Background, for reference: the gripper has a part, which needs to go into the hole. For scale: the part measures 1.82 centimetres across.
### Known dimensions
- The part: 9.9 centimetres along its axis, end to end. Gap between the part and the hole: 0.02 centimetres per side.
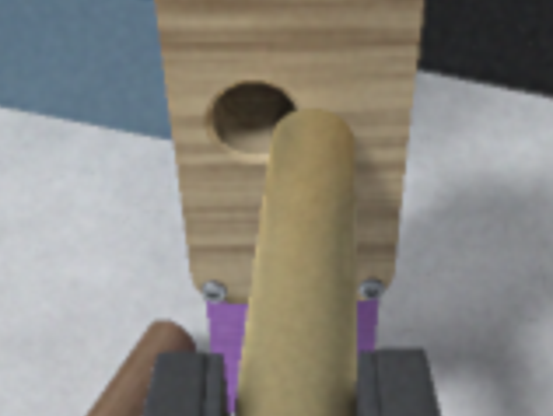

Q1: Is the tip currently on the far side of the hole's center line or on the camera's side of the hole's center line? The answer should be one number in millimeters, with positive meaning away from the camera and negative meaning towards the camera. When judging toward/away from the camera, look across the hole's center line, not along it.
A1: +5.1
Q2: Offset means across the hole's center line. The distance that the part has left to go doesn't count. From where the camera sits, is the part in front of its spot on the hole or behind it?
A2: behind
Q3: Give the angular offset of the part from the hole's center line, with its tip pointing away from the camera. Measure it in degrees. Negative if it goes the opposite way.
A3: +6
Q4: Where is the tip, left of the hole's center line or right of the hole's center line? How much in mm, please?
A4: 12.3 mm right
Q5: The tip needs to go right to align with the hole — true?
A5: no
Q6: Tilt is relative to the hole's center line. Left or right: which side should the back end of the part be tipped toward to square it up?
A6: Right
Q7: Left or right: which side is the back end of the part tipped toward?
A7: Left
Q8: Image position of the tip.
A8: (313, 146)
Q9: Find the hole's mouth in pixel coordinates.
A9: (254, 123)
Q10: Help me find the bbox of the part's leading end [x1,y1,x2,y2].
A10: [271, 108, 355, 181]
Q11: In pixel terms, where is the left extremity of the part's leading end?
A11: (270, 145)
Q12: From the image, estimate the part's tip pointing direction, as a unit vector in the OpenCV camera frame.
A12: [0.04, -0.63, 0.78]
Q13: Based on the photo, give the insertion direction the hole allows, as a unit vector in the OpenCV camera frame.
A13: [-0.02, -0.71, 0.71]
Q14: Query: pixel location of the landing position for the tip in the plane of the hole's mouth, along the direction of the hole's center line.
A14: (312, 142)
